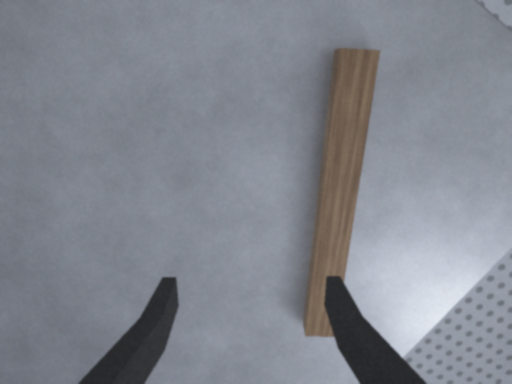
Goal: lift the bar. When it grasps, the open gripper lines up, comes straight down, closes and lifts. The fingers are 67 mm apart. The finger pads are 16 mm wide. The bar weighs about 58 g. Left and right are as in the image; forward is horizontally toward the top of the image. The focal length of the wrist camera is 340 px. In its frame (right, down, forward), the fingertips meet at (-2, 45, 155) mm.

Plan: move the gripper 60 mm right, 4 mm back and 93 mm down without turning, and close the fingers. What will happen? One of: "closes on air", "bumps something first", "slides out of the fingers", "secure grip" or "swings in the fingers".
closes on air

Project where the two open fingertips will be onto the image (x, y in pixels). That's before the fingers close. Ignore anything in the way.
(289, 217) and (381, 217)

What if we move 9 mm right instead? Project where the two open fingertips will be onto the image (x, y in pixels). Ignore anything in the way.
(198, 291) and (345, 290)

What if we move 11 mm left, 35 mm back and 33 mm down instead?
(175, 309) and (291, 308)

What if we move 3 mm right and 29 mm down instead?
(194, 258) and (319, 258)

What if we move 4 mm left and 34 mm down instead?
(182, 254) and (304, 254)

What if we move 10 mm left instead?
(156, 292) and (304, 291)

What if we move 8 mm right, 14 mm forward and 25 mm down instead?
(202, 239) and (333, 238)

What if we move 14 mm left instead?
(146, 292) and (294, 291)

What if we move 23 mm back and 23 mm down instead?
(189, 301) and (313, 300)
